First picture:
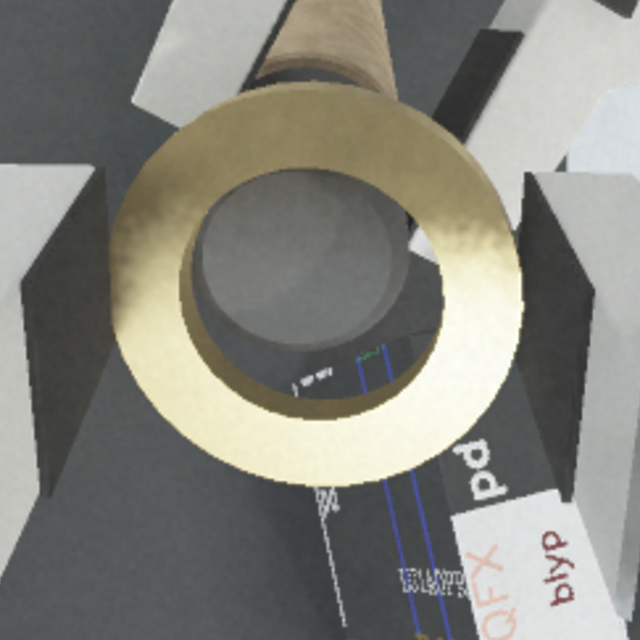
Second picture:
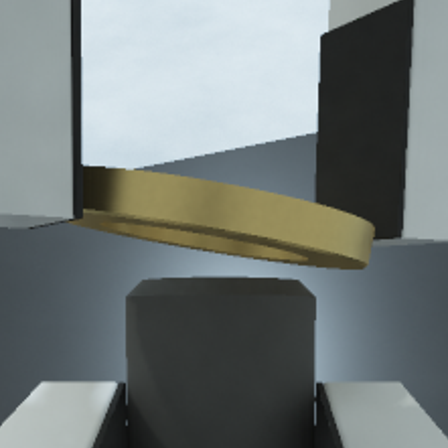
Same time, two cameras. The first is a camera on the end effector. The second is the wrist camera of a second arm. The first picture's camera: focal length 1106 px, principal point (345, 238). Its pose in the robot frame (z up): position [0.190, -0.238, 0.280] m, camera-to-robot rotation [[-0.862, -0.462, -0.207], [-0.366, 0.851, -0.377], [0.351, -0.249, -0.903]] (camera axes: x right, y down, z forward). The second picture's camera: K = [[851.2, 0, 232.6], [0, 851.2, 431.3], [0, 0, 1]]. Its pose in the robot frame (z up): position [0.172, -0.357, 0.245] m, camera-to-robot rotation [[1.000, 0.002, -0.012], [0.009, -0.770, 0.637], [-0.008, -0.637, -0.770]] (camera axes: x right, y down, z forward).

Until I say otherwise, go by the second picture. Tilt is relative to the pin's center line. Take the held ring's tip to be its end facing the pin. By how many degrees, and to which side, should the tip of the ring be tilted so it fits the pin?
9° to the right
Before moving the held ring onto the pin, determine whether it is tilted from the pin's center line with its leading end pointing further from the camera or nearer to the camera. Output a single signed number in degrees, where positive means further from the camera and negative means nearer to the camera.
1
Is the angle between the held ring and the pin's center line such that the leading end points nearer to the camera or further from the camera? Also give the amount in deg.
1° further
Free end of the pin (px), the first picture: (297, 260)
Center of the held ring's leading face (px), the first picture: (317, 282)
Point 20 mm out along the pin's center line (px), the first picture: (289, 359)
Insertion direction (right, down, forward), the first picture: [-0.01, -0.40, 0.92]
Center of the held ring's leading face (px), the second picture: (204, 242)
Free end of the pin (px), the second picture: (220, 281)
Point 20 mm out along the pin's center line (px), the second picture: (220, 109)
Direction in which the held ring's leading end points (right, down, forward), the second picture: [-0.16, 0.98, 0.15]
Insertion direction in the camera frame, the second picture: [0.00, 0.99, 0.13]
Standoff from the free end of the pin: 5 mm
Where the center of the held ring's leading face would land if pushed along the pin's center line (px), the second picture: (204, 280)
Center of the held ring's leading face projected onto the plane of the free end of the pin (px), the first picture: (317, 262)
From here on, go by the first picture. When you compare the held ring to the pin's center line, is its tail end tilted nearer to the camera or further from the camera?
Nearer
